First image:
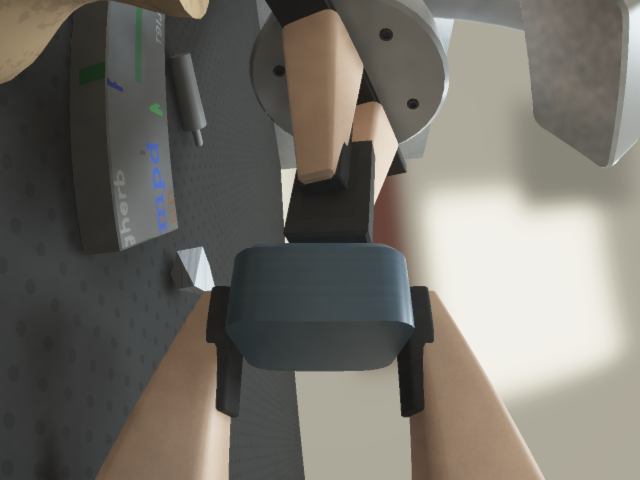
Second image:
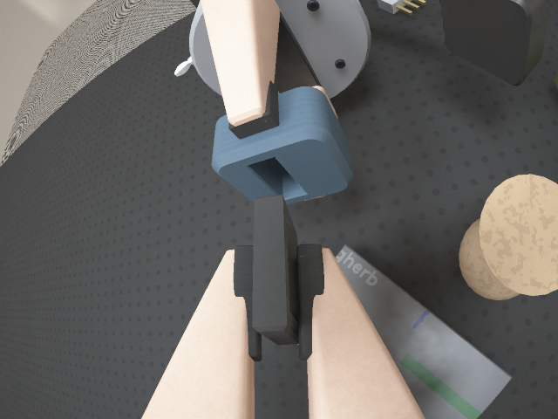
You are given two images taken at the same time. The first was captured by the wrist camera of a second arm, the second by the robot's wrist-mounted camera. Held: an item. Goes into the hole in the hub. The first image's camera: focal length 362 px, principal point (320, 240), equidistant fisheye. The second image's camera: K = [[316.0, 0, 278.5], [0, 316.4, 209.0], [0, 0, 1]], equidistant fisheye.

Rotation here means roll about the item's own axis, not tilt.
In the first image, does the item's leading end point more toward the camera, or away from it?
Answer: toward

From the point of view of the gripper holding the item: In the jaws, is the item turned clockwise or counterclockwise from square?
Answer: counterclockwise

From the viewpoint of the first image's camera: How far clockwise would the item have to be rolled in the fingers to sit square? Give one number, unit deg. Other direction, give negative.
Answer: -11.7

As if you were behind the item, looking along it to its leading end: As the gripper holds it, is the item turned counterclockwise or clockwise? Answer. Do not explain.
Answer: counterclockwise
